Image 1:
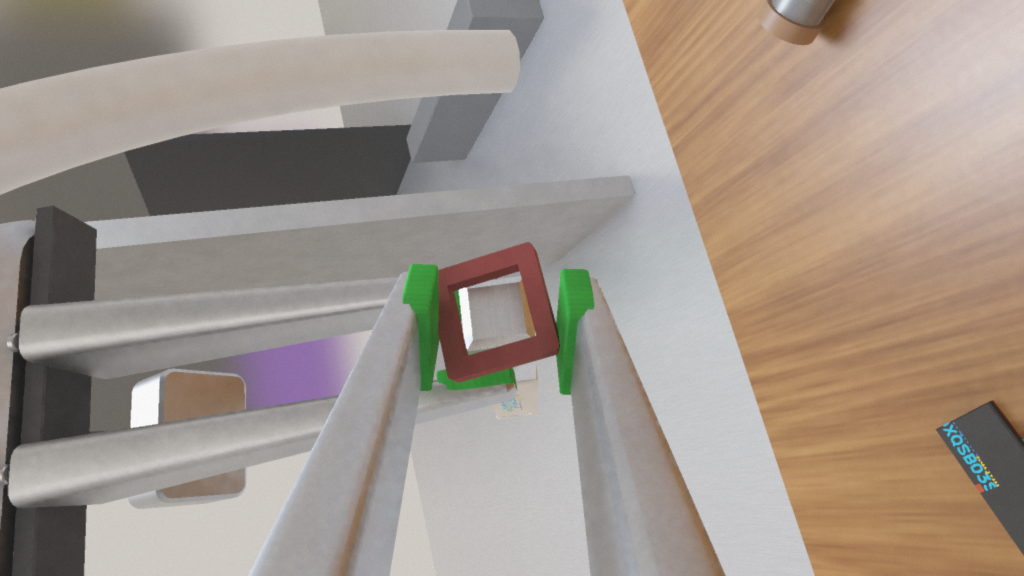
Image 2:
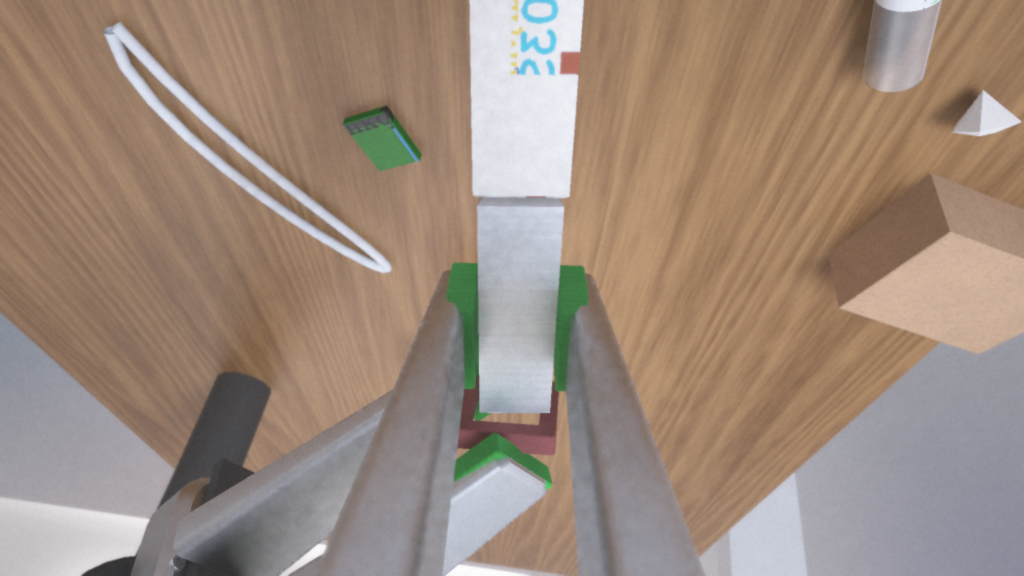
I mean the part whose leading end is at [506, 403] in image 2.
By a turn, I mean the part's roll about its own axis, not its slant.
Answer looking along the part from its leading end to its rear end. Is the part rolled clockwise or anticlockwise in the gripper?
clockwise
